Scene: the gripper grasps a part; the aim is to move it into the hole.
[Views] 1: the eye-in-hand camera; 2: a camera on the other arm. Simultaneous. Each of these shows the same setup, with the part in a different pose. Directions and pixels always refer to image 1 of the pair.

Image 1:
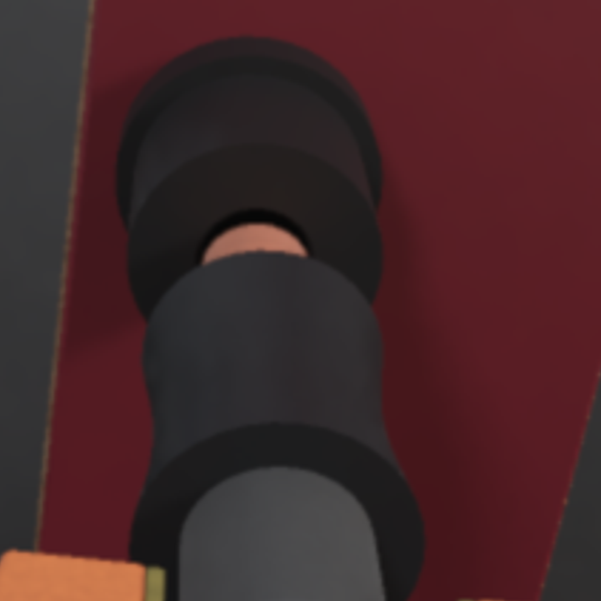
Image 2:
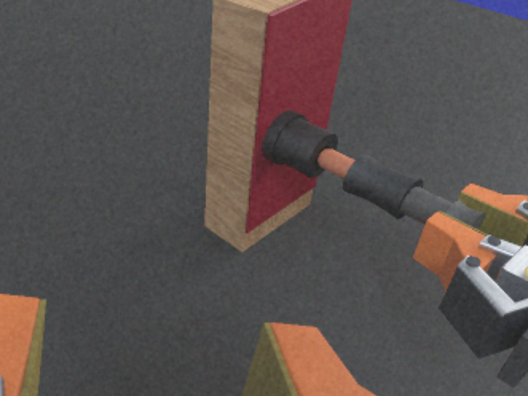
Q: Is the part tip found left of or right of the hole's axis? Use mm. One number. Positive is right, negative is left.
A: 0.0

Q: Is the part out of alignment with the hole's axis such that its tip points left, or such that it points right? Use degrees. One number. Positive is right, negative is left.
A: 0

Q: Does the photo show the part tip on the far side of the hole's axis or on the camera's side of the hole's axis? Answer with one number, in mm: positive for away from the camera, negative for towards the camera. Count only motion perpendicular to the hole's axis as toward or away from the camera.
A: 0.0

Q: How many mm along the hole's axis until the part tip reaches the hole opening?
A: 0.2 mm

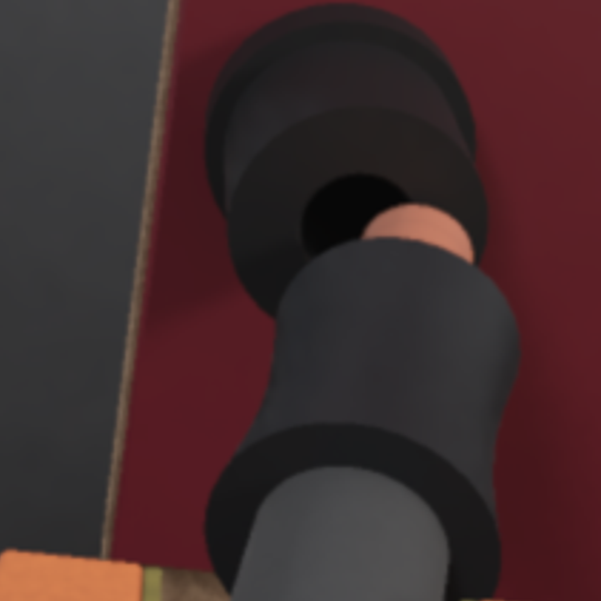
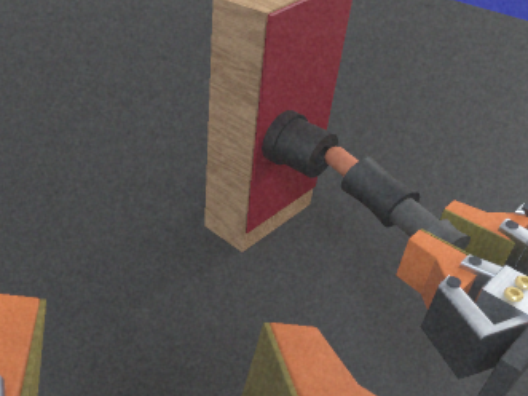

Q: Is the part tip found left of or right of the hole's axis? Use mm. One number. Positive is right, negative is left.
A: 5.0

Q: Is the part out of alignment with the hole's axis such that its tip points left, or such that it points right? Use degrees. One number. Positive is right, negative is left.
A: 13

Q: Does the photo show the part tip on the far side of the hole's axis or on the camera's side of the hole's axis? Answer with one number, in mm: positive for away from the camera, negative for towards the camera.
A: 2.5

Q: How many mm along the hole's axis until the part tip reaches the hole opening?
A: 1.0 mm

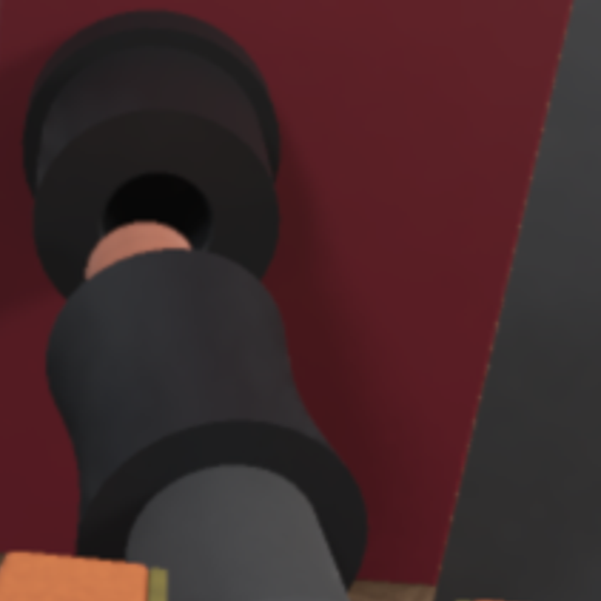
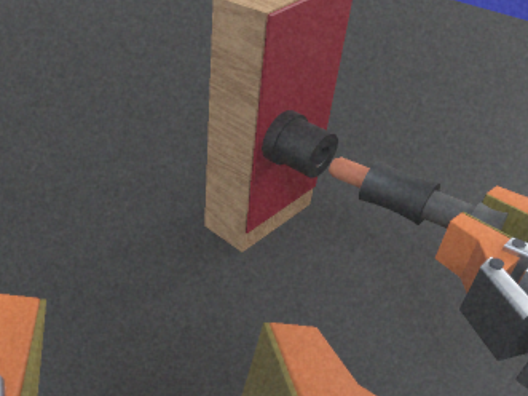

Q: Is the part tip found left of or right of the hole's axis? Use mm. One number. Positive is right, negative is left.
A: -1.9

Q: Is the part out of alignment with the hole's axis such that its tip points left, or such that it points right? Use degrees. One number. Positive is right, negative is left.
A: -6

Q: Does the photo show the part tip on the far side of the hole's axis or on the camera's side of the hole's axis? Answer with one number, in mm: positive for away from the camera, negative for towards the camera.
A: 0.3

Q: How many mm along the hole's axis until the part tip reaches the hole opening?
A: 7.5 mm
